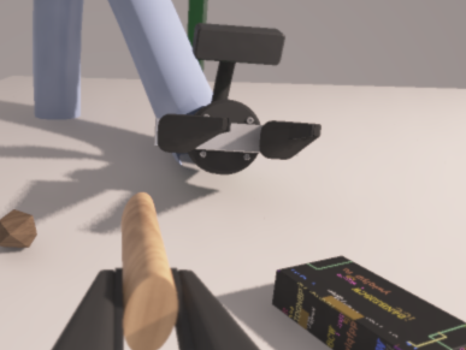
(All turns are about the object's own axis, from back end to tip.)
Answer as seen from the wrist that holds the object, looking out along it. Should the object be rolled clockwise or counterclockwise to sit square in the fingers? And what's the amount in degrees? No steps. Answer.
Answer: 12° counterclockwise
